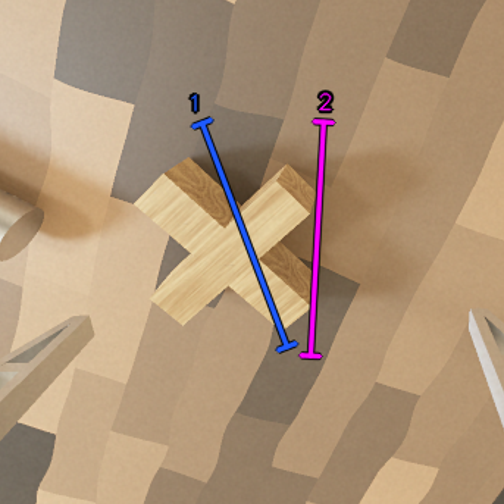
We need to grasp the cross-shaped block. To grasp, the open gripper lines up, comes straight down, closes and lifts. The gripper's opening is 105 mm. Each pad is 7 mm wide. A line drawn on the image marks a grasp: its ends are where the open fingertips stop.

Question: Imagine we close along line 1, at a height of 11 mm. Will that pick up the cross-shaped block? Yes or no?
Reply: Yes
